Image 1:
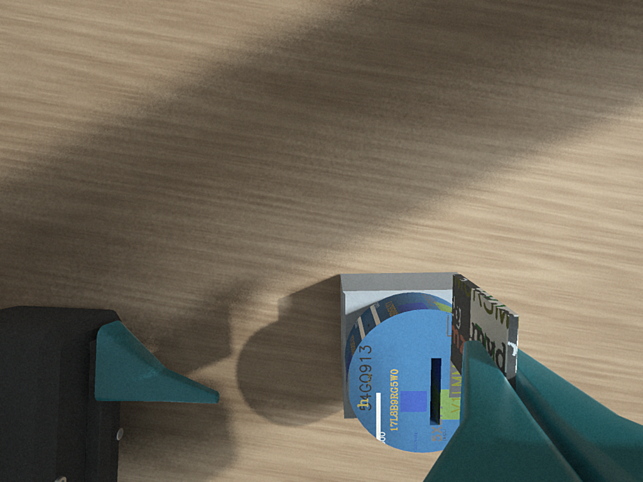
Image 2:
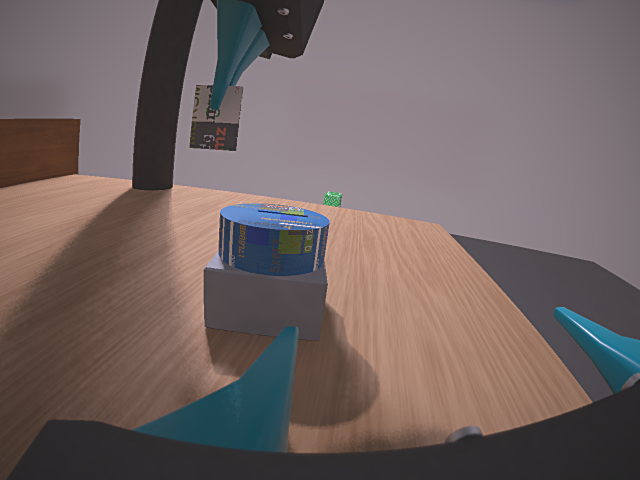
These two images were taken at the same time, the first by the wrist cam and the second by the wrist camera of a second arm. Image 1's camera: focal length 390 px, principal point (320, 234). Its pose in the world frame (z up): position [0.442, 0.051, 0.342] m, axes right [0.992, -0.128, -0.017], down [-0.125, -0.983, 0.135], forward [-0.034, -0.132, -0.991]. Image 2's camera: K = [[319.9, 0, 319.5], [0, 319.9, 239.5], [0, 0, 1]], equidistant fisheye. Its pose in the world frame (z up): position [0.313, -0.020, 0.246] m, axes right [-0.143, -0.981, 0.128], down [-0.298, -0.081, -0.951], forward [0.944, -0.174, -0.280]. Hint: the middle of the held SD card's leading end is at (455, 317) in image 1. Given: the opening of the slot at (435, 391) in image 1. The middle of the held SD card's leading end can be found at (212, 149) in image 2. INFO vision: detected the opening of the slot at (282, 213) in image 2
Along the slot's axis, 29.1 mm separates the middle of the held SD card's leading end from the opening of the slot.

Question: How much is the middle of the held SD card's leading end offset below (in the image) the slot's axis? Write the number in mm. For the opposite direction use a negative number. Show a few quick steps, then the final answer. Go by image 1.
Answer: Leading end at (455, 317), slot at (435, 391)
Gap along the axis ≈ 29.1 mm
Pushed straight in, it lands at (427, 288)
Its miss has a component of 103.7 px up in the image
Scale that way ≈ 2.73 px/mm
Offset = 103.7 / 2.73 = 38.0 mm
Answer: -38.0
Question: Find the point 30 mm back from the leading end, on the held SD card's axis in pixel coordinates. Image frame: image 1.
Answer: (506, 371)
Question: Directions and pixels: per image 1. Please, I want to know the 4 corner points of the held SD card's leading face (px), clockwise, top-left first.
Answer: (452, 274), (460, 274), (458, 359), (450, 360)
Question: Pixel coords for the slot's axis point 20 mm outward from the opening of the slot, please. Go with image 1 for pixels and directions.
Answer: (453, 427)
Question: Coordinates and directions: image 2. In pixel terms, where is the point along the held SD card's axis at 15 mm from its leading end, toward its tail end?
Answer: (215, 119)
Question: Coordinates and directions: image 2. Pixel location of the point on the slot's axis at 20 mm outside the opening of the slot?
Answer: (287, 174)
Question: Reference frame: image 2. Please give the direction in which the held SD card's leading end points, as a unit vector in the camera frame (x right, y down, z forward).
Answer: [-0.13, 0.95, 0.28]
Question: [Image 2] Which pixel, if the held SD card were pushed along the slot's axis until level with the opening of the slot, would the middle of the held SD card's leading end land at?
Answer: (208, 207)
